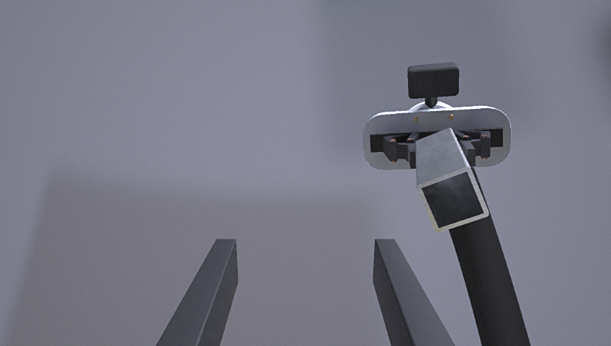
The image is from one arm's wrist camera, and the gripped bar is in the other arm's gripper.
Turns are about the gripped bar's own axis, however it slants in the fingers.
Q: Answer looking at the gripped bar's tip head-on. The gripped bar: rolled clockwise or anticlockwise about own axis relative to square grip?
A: Anticlockwise
